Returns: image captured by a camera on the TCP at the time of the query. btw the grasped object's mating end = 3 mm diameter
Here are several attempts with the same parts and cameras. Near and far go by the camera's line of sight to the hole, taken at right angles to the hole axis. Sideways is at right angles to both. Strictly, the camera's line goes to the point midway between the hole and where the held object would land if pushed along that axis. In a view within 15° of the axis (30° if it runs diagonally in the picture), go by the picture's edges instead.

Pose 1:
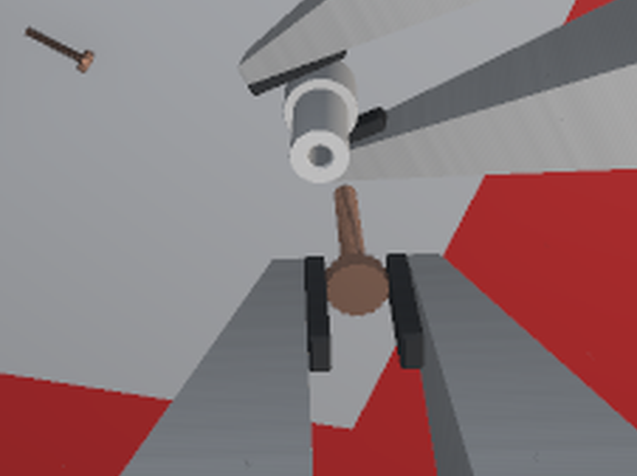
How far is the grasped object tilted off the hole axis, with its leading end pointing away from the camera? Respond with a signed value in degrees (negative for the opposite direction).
0
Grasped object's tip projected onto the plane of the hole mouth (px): [343, 155]
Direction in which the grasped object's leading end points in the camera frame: [0.03, -0.45, 0.89]

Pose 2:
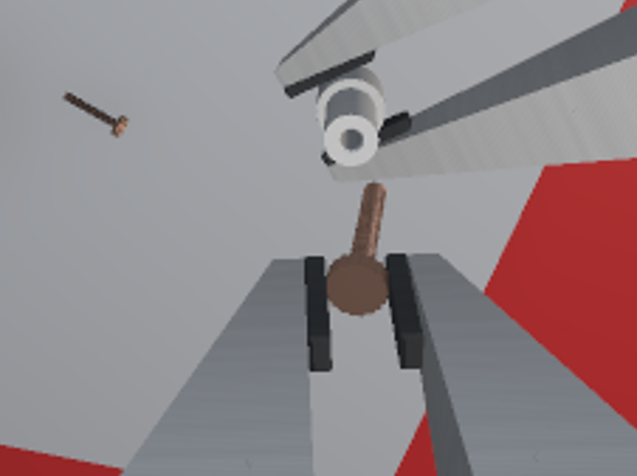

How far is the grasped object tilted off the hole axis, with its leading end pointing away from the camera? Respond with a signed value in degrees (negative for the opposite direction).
-9
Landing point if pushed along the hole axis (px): [371, 131]
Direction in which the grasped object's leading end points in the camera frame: [0.22, -0.47, 0.85]

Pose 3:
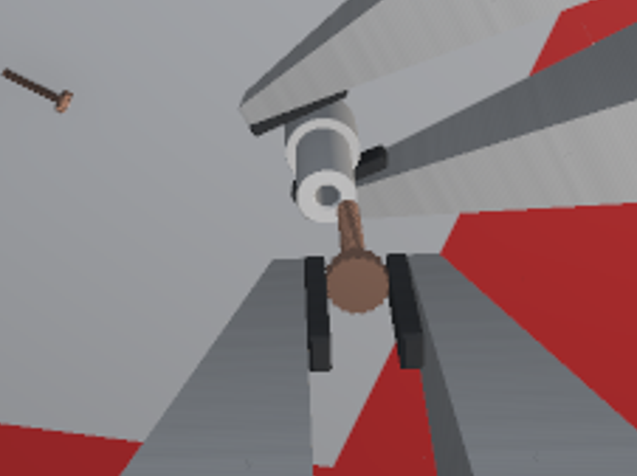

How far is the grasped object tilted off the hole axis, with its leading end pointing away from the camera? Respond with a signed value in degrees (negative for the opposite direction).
5
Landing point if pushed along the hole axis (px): [344, 180]
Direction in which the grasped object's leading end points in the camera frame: [0.06, -0.33, 0.94]

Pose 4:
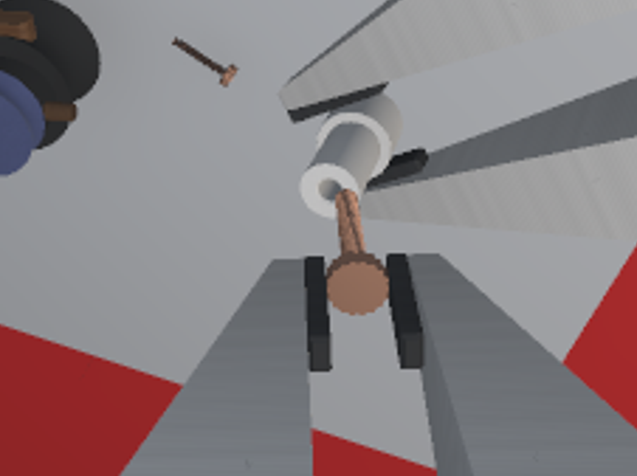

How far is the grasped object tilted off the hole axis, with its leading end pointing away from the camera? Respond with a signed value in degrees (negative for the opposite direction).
7
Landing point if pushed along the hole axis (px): [354, 181]
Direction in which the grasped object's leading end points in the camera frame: [0.04, -0.42, 0.91]

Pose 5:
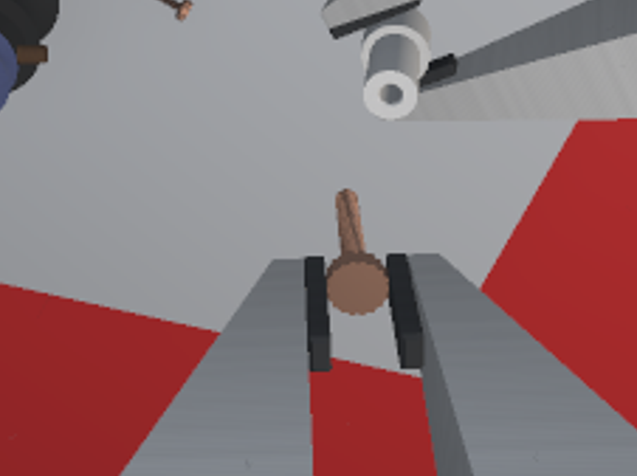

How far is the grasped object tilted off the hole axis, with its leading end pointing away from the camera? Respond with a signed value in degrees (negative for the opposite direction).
5
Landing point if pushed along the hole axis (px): [362, 101]
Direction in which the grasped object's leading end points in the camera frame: [0.04, -0.42, 0.91]

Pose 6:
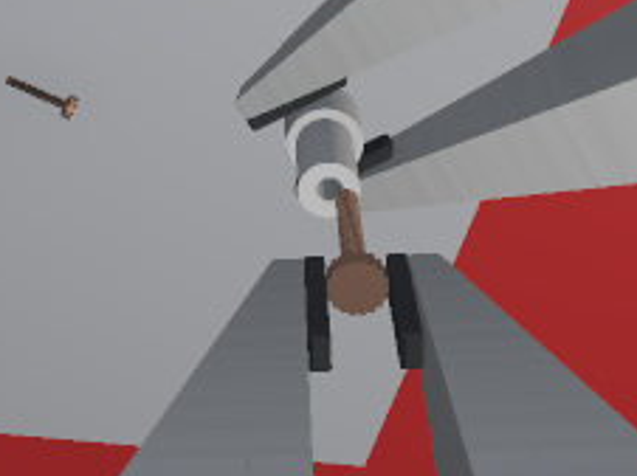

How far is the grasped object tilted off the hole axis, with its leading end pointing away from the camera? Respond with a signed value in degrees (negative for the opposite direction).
0
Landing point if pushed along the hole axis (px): [345, 189]
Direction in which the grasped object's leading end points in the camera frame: [0.04, -0.42, 0.91]

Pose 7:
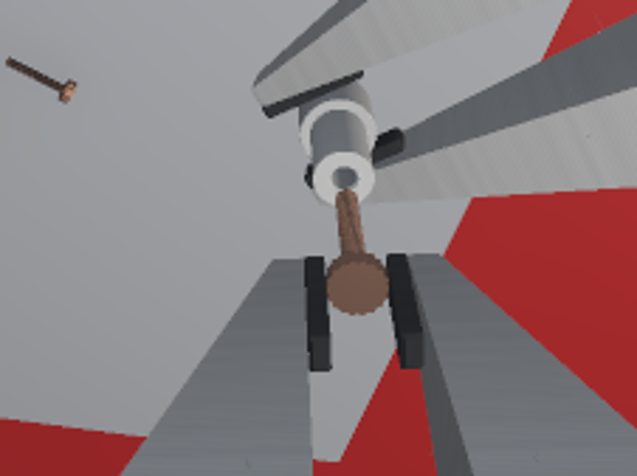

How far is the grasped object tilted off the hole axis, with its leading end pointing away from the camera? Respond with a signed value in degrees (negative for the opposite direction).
0
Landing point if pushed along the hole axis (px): [343, 179]
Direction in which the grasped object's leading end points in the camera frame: [0.04, -0.42, 0.91]

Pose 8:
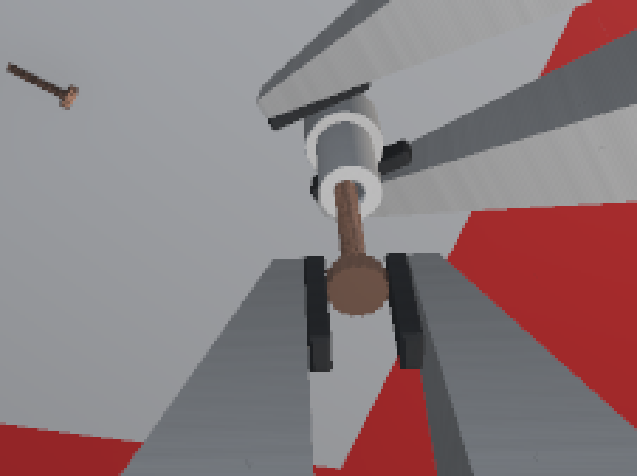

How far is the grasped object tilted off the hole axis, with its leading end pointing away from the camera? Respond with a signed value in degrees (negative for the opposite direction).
-5
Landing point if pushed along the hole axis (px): [344, 178]
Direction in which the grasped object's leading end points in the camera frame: [0.03, -0.49, 0.87]
